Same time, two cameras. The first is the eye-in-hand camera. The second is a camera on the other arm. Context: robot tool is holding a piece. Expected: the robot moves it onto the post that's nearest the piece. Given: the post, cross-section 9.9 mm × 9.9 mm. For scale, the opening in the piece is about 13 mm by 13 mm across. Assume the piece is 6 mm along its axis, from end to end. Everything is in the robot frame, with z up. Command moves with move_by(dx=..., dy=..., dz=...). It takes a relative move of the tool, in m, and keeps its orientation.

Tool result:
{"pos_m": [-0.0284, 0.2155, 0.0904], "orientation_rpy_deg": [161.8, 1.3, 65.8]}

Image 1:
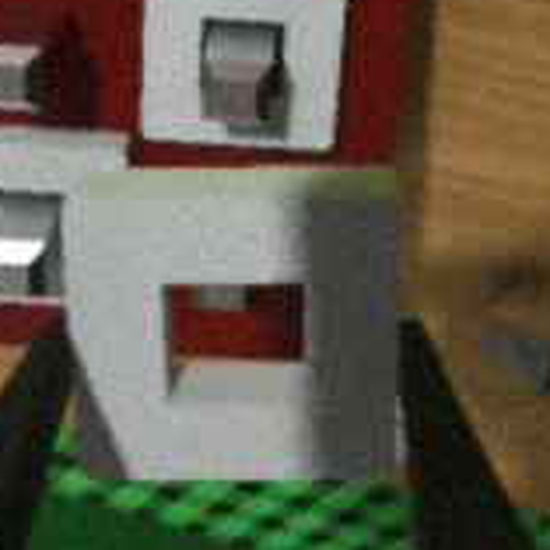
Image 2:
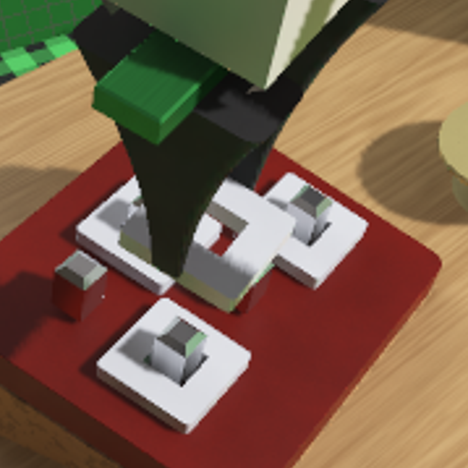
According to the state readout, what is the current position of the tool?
[-0.0284, 0.2155, 0.0904]
